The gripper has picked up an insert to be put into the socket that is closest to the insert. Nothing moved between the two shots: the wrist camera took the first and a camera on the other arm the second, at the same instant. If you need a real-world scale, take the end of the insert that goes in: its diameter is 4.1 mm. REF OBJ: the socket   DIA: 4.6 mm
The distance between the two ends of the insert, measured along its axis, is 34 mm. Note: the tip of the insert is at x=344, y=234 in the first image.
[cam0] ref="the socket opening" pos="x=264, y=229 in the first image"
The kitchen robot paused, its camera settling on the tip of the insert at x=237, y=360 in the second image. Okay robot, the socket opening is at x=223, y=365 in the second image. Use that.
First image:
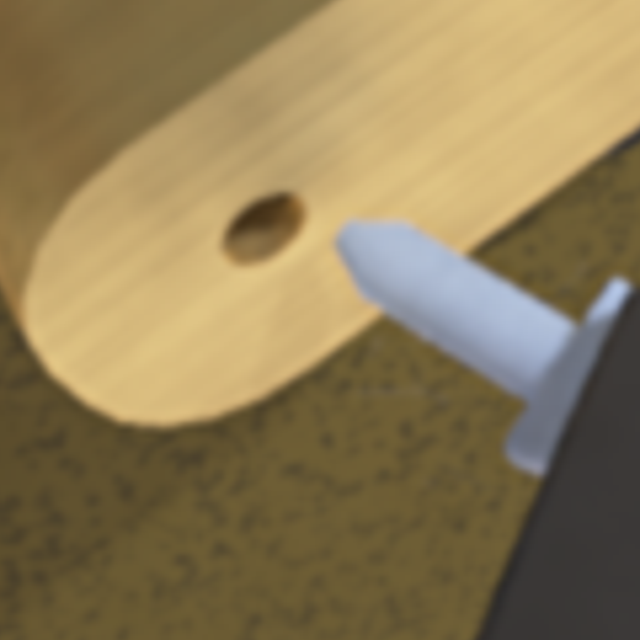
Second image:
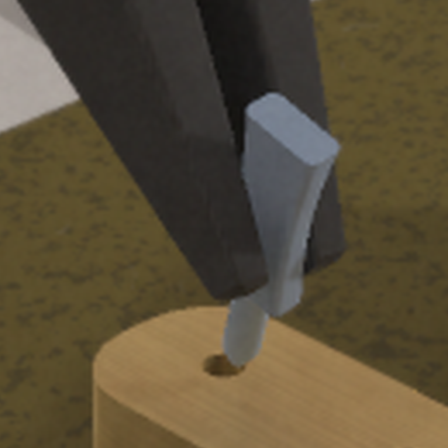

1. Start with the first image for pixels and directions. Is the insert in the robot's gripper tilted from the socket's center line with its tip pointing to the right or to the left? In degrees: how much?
20 degrees left

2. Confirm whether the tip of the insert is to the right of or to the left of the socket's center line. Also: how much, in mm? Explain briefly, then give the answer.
Tip at x=344, y=234, socket at x=264, y=229
Gap along the axis ≈ 2.3 mm
Pushed straight in, it lands at x=321, y=202
Its miss has a component of 62.0 px to the right
Scale that way ≈ 20.96 px/mm
Offset = 62.0 / 20.96 = 3.0 mm
Answer: 3.0 mm right

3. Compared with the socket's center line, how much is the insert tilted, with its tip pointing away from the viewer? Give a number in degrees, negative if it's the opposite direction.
-9

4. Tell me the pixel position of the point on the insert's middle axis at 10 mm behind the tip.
x=518, y=342

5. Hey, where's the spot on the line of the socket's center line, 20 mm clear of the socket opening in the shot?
x=497, y=552

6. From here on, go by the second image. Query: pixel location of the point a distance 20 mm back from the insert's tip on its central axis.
x=268, y=231

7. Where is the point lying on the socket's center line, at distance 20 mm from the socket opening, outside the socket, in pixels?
x=225, y=193

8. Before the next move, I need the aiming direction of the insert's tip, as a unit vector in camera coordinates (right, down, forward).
[-0.18, 0.72, 0.67]

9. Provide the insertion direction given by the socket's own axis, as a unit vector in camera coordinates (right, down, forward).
[-0.03, 0.92, 0.40]

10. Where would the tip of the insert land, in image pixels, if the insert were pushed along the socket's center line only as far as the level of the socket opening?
x=237, y=379

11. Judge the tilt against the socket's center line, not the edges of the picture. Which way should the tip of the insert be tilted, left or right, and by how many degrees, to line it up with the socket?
Right, 8 degrees
